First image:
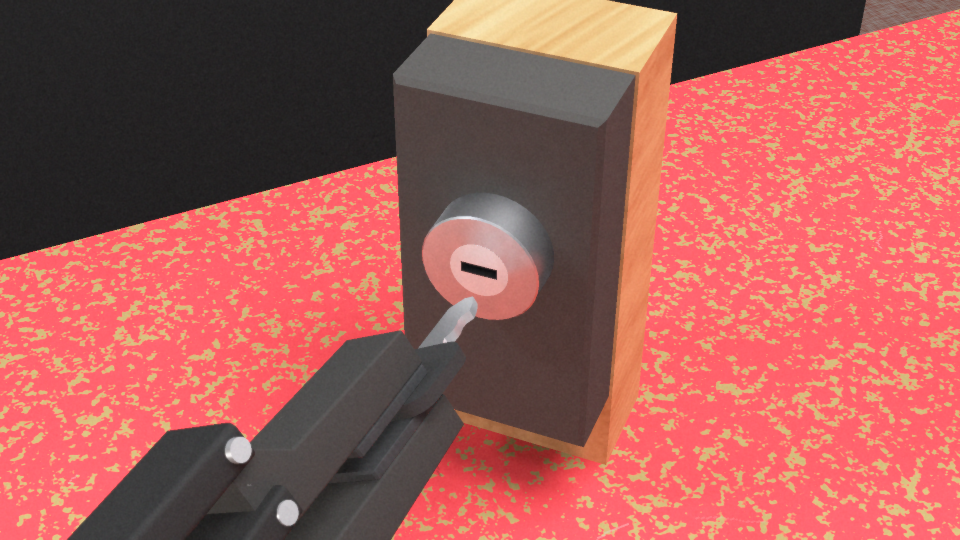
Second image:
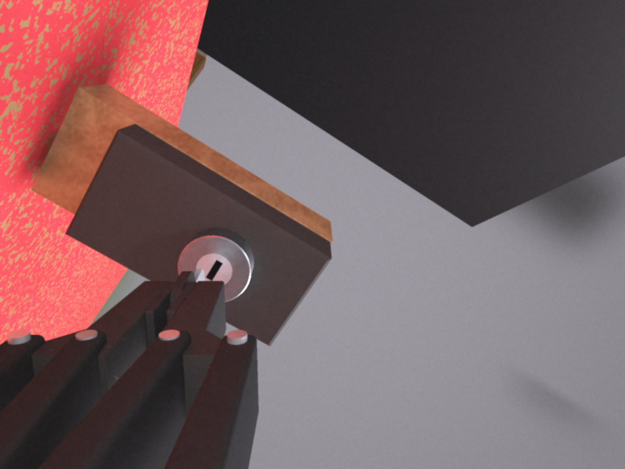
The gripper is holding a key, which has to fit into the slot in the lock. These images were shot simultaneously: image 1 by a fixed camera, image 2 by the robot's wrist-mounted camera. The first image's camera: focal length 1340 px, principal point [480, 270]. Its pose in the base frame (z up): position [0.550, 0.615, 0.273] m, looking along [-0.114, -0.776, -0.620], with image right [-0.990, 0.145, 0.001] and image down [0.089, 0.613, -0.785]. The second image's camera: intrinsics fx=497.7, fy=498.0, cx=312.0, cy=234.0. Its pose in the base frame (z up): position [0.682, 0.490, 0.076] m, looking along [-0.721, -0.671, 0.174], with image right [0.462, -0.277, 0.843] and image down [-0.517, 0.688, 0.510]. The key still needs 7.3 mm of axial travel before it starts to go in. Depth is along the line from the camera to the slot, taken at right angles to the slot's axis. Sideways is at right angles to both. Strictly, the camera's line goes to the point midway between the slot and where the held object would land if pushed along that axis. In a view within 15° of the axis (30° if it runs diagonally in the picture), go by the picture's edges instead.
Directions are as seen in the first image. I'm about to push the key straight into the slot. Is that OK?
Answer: Not yet. Swing the key's back end 2.9 deg to the right, pivoting on its tip. Turn it 32.6 deg clockwise, as seen from its back end. Shift the key 0.0024 m to the left and 0.0023 m nearer to the camera. Then push it straight in.
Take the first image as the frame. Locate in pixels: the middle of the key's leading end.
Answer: [471, 301]
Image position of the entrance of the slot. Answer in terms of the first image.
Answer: [478, 270]
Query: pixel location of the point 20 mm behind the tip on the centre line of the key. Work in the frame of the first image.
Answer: [430, 354]
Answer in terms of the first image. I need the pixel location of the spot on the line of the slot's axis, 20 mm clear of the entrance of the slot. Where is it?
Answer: [443, 323]
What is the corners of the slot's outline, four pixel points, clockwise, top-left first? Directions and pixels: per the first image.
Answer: [460, 260], [497, 270], [497, 280], [460, 270]
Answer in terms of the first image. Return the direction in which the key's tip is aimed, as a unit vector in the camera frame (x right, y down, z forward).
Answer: [0.43, -0.56, 0.71]
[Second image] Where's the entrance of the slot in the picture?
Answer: [214, 270]
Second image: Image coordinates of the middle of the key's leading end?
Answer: [201, 276]
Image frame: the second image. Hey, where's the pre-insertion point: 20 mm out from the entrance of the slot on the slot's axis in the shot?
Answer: [203, 292]
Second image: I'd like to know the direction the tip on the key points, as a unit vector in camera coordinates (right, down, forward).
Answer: [-0.03, -0.28, 0.96]
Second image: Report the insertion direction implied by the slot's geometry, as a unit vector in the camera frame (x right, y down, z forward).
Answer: [0.00, -0.33, 0.95]
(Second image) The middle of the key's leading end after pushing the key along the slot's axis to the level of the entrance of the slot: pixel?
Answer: [205, 268]
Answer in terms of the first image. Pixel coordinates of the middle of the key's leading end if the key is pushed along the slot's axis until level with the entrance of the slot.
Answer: [483, 282]
